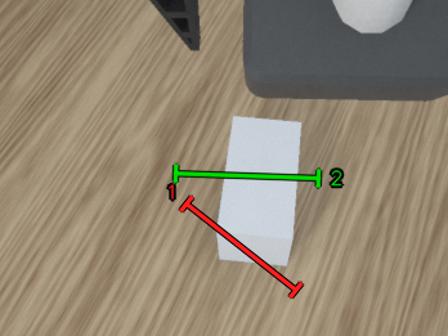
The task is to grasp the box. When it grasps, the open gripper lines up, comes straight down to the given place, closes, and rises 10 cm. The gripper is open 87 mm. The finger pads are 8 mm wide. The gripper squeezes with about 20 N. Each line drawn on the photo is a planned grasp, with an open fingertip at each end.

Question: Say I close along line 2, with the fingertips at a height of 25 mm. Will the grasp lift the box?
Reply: Yes.
